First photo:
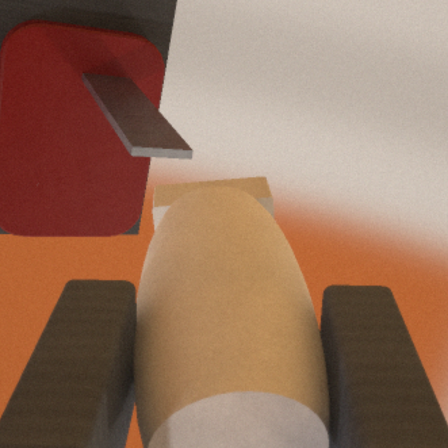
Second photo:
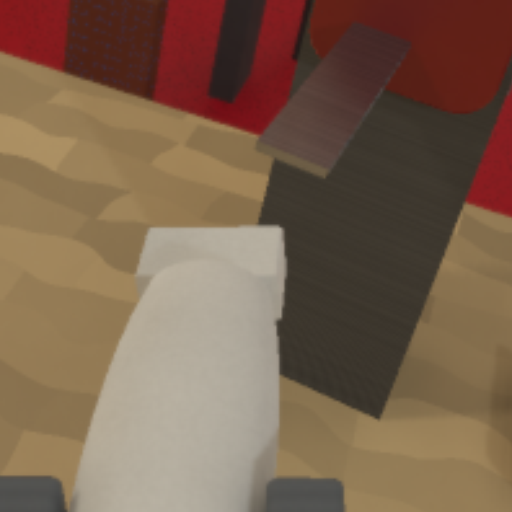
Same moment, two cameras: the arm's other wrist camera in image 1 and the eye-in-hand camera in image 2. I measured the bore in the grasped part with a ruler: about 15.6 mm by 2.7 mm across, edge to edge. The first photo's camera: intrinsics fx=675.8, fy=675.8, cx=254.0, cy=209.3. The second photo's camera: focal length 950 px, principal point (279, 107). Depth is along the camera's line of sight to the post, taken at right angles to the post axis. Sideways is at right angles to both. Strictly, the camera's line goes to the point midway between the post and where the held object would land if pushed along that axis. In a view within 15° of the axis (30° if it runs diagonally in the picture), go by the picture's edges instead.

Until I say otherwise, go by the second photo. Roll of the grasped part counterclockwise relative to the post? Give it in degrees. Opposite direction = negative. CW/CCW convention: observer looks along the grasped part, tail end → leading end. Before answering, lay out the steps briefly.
Across its leading end, its midline runs from (152, 248) to (284, 247)
Matched to the post, that would run from (151, 235) to (283, 260)
So it's rolled about 15° counterclockwise
=> 15
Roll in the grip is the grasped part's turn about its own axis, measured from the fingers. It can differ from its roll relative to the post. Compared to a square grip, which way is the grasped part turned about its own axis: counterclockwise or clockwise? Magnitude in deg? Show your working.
Across its leading end, its midline runs from (152, 248) to (284, 247)
Square in the fingers, that would run from (151, 244) to (284, 252)
So it's rolled about 5° counterclockwise
=> Counterclockwise, 5°
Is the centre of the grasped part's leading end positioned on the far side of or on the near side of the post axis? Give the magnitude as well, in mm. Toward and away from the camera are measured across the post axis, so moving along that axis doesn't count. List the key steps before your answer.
The second photo: leading end at (217, 248), post at (290, 159)
The first photo: leading end at (212, 202), post at (162, 153)
Let g be the gap along the axis, d the offset away from the second photo's camera, and s the offset to the right in the second photo
s ≈ -1.1 mm
In the second photo it looks 19.4 mm out along the axis: 0.6 g + 0.8 d = 19.4
In the first photo it looks 14.1 mm out along the axis: 0.46 g - 0.42 d - 0.78 s = 14.1
Solving: g = 30.2 mm, d = 1.6 mm
=> Far side, 1.6 mm
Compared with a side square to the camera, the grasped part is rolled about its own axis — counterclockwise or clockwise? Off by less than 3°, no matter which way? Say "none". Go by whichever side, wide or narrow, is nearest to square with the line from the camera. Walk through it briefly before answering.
Across its leading end, its midline runs from (152, 248) to (284, 247)
Square to the camera, that would run from (151, 236) to (283, 259)
So it's rolled about 14° counterclockwise
=> Counterclockwise
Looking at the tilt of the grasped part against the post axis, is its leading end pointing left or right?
Left
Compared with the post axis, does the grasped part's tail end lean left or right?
Right
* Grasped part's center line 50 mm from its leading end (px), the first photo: (226, 339)
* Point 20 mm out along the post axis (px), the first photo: (188, 187)
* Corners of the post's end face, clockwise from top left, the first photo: (132, 146), (193, 150), (191, 159), (131, 155)
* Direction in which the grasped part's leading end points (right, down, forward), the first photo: [-0.10, -0.39, 0.92]
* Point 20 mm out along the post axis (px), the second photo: (250, 214)
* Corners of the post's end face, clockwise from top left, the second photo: (256, 140), (328, 169), (325, 178), (254, 150)
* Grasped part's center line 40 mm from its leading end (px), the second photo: (181, 448)
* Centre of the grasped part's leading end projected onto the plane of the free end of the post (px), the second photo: (282, 161)
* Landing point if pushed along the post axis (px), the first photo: (169, 148)
